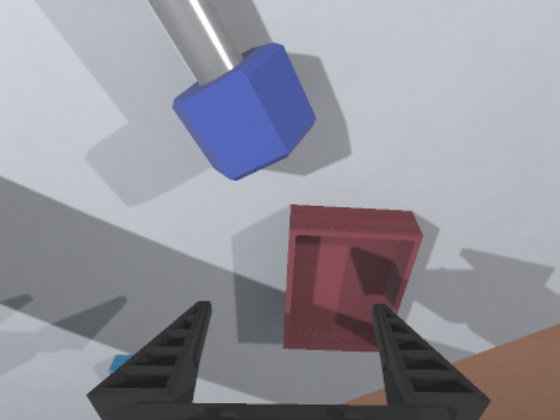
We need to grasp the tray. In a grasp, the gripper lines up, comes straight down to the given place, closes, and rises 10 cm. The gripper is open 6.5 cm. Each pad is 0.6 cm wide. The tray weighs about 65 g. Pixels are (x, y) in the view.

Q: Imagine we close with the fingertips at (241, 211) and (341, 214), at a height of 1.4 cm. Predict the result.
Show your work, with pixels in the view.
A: Way in: a finger hits the tray at (345, 232).
Answer: A finger hits the tray on the way in.
